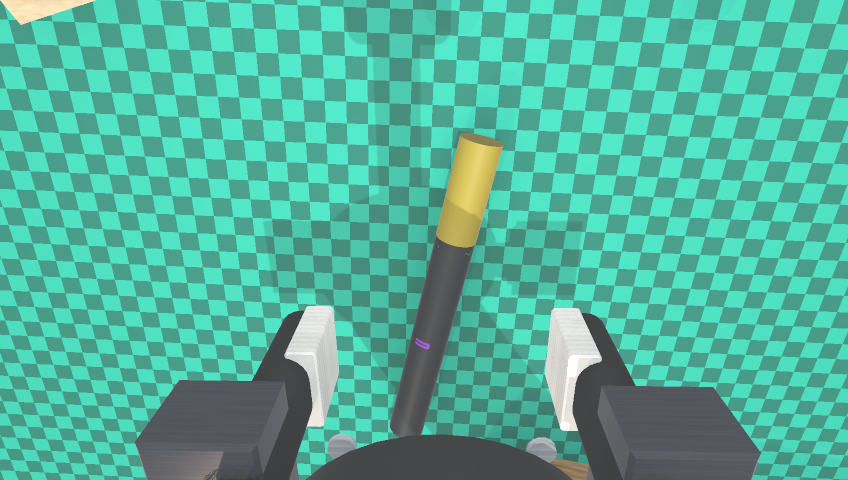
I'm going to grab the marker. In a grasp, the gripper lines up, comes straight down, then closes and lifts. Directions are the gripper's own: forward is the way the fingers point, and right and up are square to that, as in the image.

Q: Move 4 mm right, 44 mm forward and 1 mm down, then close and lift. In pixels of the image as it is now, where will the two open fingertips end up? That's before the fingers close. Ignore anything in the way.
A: (369, 275) and (537, 276)

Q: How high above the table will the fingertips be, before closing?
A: 22 mm

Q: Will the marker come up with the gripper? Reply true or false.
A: false

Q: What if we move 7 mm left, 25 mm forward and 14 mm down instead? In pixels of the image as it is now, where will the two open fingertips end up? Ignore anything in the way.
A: (332, 332) and (510, 333)

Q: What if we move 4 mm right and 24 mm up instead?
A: (345, 270) and (571, 271)
